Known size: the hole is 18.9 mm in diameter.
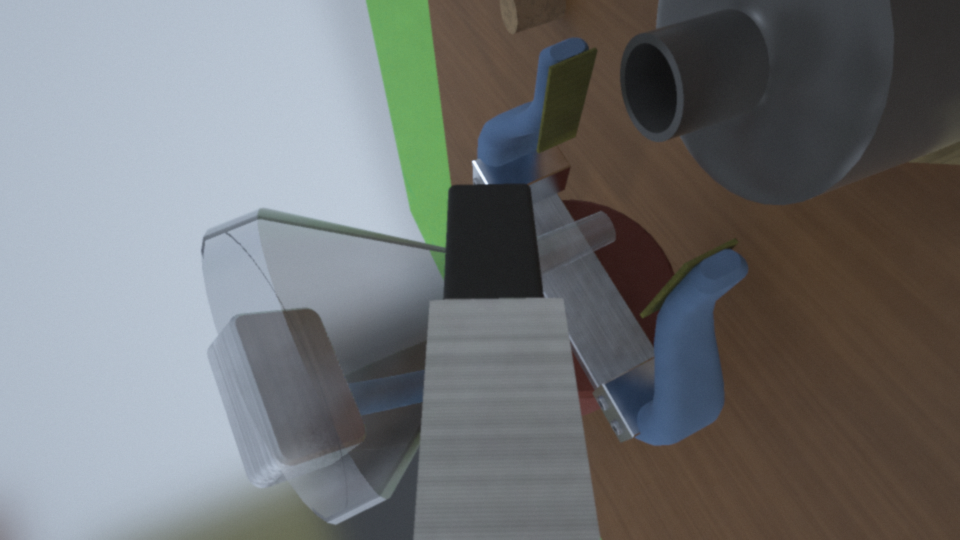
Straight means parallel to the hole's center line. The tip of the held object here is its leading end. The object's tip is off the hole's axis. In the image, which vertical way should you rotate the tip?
Down
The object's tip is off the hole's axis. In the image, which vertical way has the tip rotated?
Up
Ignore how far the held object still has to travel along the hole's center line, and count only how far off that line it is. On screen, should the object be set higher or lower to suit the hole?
higher
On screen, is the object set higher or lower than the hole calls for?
lower
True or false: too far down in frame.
True
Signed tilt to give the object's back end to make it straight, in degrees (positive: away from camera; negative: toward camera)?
-2°
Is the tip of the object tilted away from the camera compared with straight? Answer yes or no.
no
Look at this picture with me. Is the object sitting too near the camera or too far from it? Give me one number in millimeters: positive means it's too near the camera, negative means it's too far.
-7.8 mm
